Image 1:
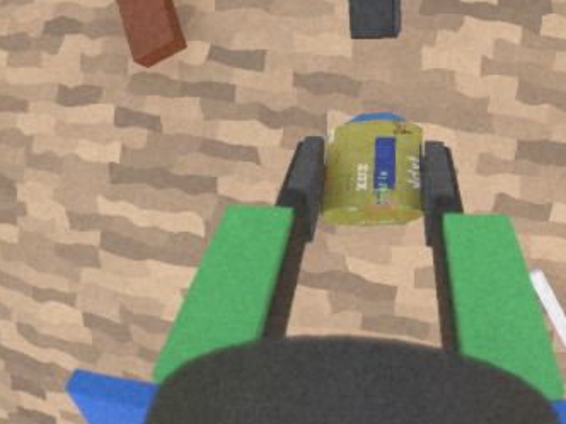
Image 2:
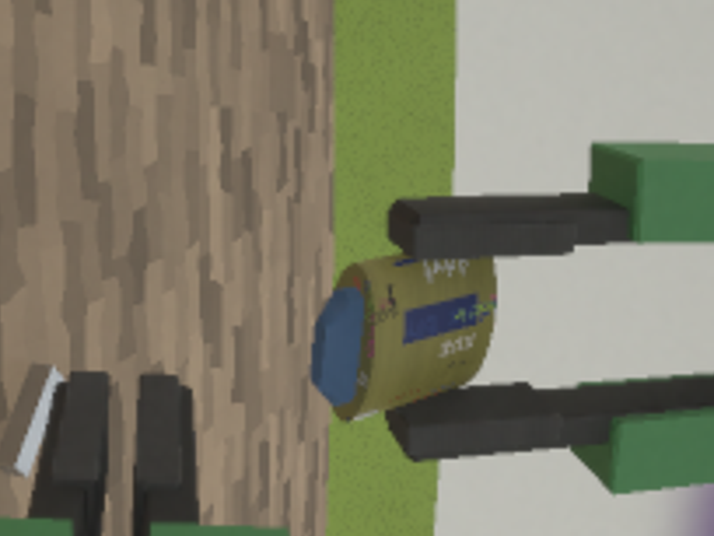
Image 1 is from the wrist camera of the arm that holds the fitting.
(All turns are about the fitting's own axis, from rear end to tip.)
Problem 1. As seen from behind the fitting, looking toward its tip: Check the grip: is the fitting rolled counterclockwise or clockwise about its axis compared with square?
Counterclockwise
